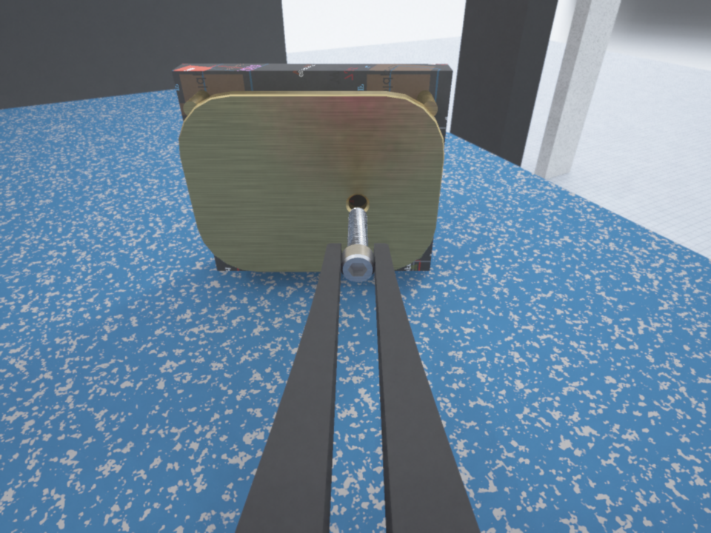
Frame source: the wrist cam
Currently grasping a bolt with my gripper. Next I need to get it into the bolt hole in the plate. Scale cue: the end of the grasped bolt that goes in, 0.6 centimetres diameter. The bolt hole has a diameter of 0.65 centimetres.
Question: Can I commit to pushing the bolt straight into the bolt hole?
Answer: Yes. It's lined up and straight, so guide it straight in.
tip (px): (357, 215)
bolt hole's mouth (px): (357, 204)
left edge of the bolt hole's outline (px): (348, 204)
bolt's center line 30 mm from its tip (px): (357, 269)
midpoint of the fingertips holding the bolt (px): (357, 249)
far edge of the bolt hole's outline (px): (357, 212)
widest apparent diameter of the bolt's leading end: 18 px
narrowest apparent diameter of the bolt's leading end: 16 px
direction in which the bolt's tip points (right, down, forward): [0.00, -0.58, 0.81]
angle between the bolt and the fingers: 0°
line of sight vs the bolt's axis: 29°
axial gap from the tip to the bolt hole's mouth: 7.5 mm
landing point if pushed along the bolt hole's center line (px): (357, 204)
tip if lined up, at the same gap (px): (357, 215)
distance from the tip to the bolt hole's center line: 0.0 mm
